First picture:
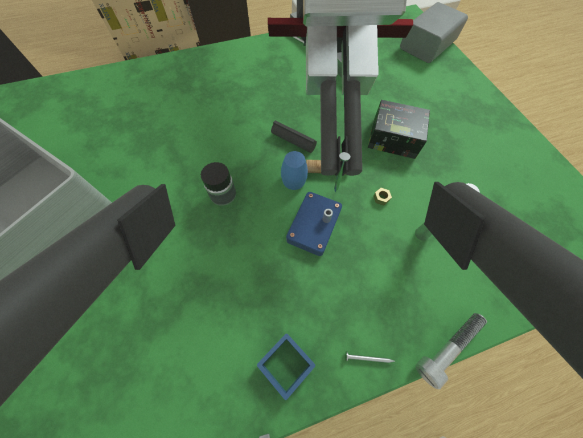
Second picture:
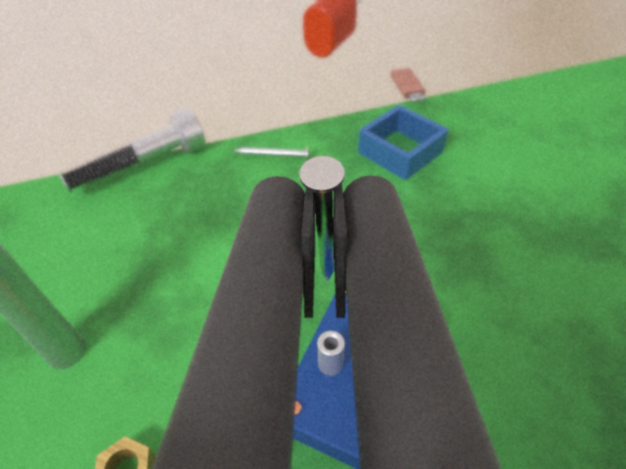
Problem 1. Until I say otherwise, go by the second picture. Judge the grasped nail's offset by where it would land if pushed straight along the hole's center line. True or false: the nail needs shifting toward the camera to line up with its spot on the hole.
False

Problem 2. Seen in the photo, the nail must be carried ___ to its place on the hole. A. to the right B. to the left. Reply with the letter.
A

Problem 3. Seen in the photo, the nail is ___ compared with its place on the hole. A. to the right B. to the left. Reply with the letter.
B

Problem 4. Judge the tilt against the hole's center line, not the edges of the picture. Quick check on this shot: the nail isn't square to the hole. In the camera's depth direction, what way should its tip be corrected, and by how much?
Toward the camera, 8°

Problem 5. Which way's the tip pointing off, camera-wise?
Away from the camera.

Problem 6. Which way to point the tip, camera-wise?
Toward the camera.
